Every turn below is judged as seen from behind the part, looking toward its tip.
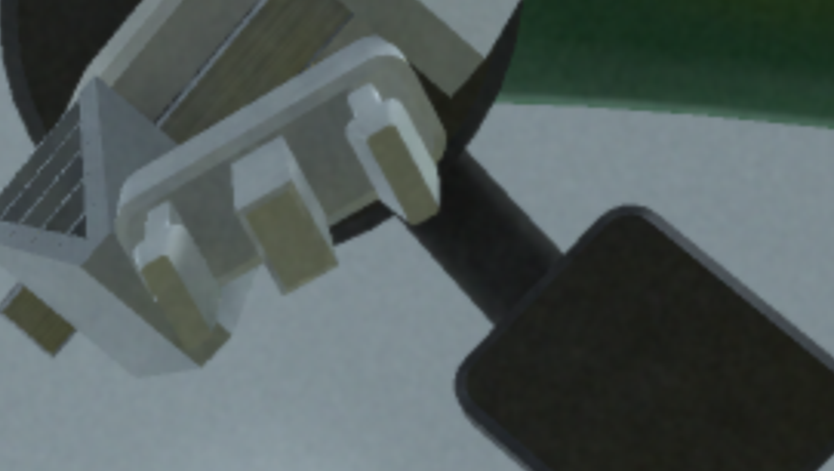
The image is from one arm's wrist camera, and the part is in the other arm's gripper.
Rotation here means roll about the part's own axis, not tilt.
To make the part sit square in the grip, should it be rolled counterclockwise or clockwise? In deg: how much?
clockwise, 19°
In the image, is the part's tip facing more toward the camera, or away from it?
toward
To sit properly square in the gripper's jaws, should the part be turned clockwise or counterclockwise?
clockwise
